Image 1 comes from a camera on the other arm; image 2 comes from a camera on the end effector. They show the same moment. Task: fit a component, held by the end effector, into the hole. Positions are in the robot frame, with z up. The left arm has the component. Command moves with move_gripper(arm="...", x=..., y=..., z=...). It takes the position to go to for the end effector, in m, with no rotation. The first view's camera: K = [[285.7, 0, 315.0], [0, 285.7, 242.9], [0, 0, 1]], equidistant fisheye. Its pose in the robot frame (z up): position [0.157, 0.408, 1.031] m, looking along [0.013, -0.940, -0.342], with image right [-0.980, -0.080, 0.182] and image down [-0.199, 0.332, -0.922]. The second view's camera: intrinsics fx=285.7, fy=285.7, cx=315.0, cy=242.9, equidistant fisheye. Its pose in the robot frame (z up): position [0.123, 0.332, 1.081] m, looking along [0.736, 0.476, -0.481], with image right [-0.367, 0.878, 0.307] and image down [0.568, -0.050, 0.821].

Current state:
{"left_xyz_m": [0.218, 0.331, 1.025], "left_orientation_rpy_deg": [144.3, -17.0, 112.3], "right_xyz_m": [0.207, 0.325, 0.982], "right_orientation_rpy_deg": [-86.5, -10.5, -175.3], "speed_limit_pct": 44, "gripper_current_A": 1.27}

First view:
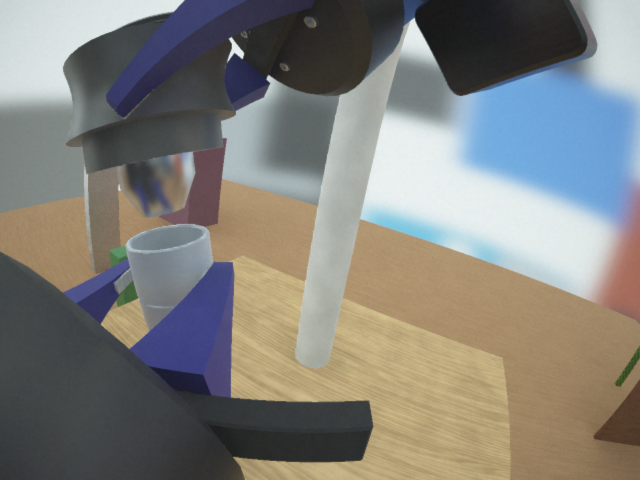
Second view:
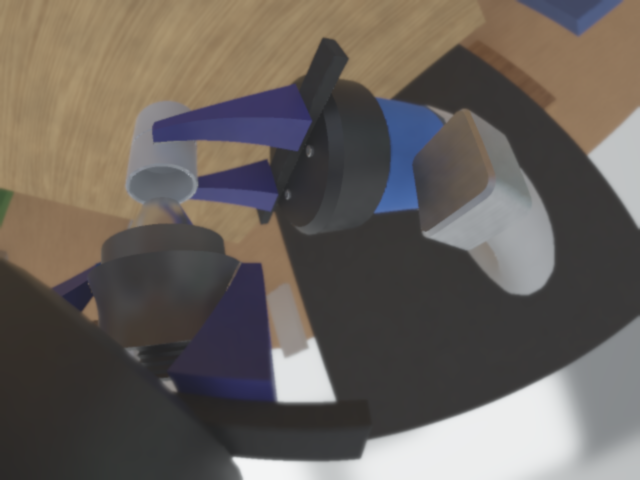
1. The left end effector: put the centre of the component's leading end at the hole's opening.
move_gripper(arm="left", x=0.216, y=0.331, z=1.016)
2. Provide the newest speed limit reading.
44%
